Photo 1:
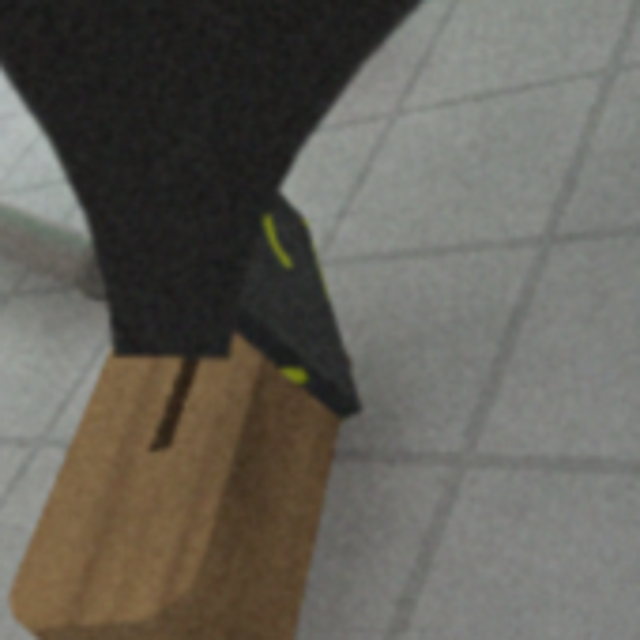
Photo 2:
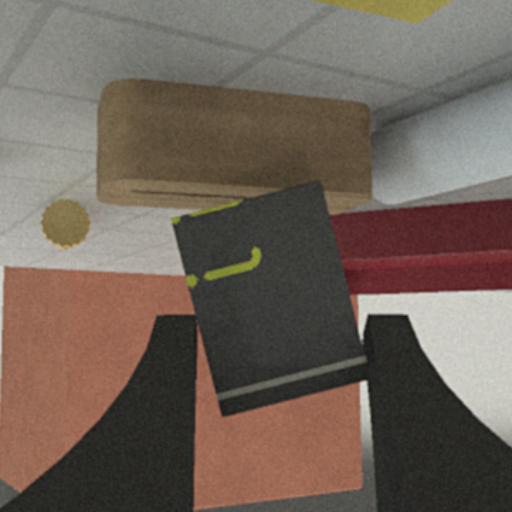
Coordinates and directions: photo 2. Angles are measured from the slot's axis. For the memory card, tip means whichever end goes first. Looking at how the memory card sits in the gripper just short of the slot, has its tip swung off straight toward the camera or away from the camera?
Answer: Its tip has swung 7° toward the camera.

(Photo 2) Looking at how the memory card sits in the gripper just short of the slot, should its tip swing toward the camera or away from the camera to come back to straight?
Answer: Its tip should swing 7° away from the camera.

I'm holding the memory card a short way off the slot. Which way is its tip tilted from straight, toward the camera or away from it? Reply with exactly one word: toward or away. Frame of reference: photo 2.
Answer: toward

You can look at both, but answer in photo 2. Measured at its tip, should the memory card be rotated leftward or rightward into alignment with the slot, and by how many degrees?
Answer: Rightward, 14°

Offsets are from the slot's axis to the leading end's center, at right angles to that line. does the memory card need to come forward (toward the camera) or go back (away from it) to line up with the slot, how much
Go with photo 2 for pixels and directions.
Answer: back, 17.4 mm

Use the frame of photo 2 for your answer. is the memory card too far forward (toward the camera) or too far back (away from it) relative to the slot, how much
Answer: too far forward, 17.4 mm

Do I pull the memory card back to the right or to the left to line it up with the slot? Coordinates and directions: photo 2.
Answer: left

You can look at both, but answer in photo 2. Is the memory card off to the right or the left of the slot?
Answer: It's off to the right.

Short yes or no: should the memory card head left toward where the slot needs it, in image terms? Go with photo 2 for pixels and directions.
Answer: Yes
